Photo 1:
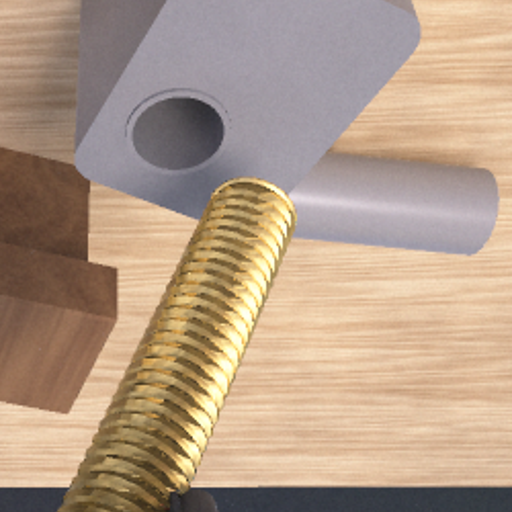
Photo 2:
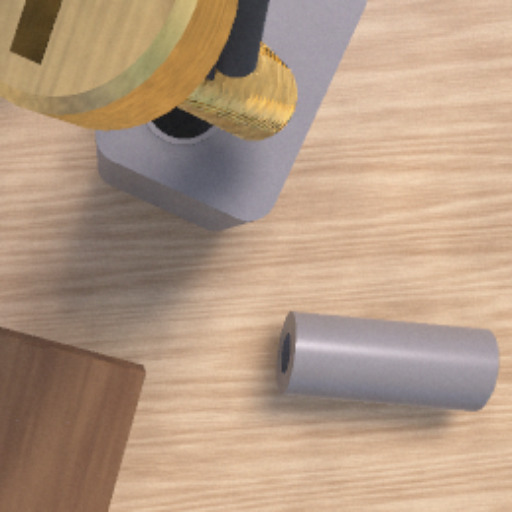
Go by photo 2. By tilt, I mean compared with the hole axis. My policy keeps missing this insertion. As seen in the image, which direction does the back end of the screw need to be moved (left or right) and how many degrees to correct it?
Right, 21.5 degrees
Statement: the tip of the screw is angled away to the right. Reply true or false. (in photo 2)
true
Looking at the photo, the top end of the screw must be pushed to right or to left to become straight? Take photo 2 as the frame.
right
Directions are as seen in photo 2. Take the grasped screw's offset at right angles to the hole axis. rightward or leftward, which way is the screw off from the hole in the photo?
rightward
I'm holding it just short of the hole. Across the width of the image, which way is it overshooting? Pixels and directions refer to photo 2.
To the right.
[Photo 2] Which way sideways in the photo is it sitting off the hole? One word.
right
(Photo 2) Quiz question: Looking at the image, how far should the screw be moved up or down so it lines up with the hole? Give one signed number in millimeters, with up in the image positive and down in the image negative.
+4 mm
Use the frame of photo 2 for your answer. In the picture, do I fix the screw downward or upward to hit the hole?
Fix it upward in the picture.
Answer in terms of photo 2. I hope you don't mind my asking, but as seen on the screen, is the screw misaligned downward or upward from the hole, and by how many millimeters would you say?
Downward, 4 mm
